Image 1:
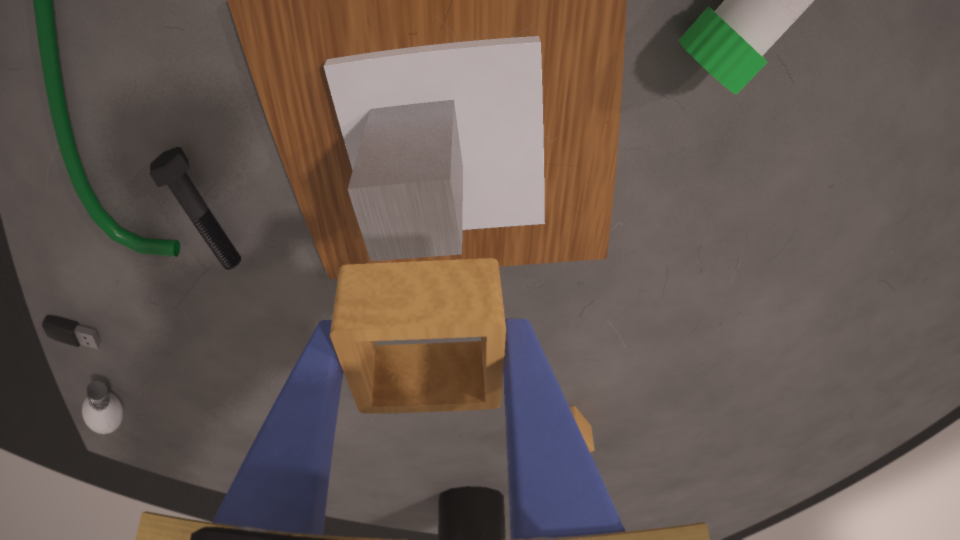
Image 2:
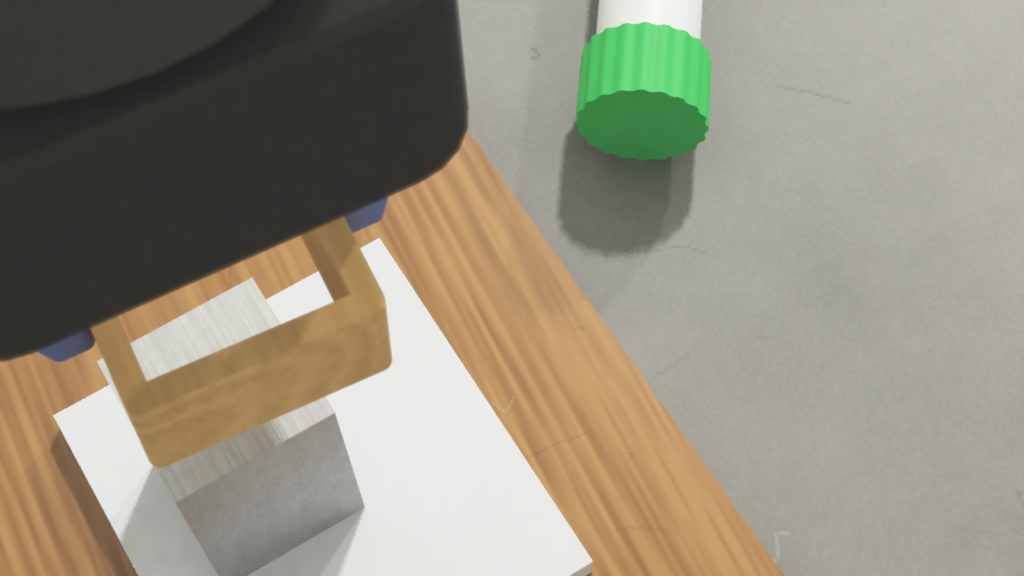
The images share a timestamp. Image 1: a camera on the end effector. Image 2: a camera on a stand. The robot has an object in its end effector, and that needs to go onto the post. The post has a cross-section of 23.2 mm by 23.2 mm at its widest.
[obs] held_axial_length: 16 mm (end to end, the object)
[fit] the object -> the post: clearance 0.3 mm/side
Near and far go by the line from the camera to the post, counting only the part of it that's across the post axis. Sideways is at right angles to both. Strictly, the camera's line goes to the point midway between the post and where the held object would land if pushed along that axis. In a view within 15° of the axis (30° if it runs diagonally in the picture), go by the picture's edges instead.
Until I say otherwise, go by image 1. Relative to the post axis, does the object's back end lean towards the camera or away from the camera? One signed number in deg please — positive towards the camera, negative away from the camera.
0
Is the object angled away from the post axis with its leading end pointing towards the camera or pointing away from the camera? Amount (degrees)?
0 deg
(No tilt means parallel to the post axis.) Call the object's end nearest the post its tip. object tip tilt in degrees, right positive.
-3
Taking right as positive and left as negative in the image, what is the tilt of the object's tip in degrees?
-3°
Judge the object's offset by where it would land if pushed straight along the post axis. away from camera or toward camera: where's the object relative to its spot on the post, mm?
away from camera, 2.6 mm
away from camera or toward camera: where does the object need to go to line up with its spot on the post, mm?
toward camera, 2.6 mm
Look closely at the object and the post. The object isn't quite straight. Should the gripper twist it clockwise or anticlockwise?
anticlockwise
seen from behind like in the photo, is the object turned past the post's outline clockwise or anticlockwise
clockwise
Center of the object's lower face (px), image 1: (423, 310)
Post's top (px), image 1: (407, 223)
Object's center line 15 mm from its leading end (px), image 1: (423, 372)
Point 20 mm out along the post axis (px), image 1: (399, 287)
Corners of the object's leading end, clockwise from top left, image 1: (338, 263), (498, 256), (494, 348), (364, 353)
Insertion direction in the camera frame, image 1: [-0.02, -0.73, 0.69]
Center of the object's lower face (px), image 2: (227, 312)
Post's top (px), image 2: (214, 386)
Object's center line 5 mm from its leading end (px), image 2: (221, 293)
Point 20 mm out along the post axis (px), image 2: (184, 320)
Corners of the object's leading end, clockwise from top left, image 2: (62, 260), (295, 166), (396, 366), (153, 472)
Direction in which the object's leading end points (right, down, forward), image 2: [-0.01, 0.46, 0.89]
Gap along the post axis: 23.6 mm
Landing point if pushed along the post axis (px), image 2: (259, 391)
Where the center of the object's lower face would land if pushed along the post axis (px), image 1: (429, 233)
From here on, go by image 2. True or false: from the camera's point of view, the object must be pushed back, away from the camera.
True
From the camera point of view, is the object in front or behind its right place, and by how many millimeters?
In front, 3.2 mm
